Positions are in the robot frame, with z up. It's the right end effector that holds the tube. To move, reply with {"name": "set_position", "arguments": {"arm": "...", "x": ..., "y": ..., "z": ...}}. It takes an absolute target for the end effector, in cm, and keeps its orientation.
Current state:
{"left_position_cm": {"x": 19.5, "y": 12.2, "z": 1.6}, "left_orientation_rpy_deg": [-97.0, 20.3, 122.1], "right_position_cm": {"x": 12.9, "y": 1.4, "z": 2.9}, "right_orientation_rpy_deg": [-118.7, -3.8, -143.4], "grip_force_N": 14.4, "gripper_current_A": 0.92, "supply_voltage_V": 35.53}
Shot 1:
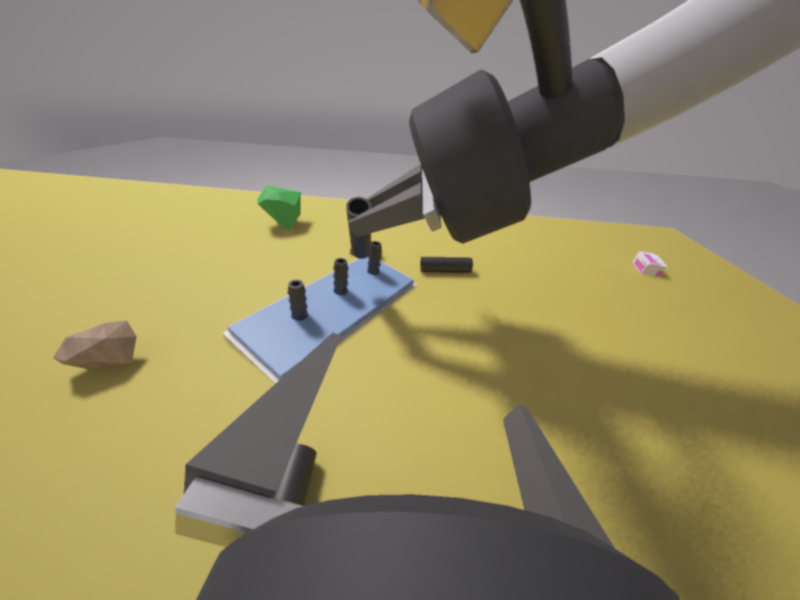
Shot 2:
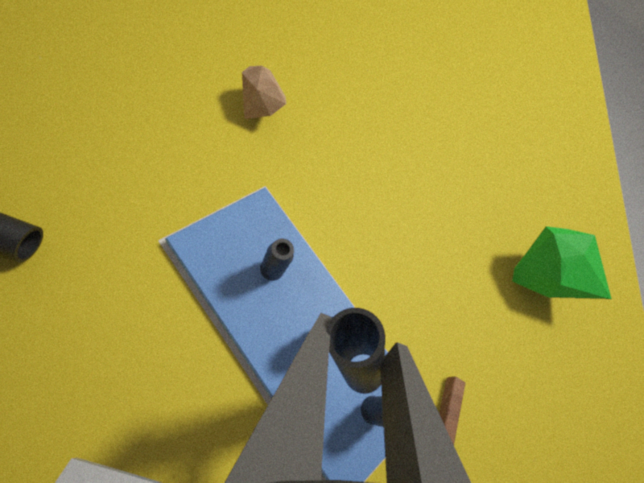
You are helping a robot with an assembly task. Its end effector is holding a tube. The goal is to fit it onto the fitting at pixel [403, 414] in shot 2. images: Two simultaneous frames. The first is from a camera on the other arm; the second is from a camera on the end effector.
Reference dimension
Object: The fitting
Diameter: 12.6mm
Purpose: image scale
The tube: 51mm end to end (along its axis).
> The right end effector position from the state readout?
{"x": 12.9, "y": 1.4, "z": 2.9}

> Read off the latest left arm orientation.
[-97.0, 20.3, 122.1]

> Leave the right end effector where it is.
{"name": "set_position", "arguments": {"arm": "right", "x": 12.9, "y": 1.4, "z": 2.9}}
